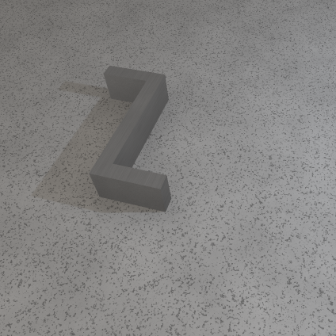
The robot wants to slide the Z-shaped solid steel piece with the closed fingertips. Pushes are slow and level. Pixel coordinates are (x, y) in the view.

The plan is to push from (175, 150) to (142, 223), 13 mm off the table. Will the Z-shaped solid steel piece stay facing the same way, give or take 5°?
No

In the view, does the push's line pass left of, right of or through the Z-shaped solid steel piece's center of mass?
Right of it

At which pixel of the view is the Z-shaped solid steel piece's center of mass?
(134, 131)
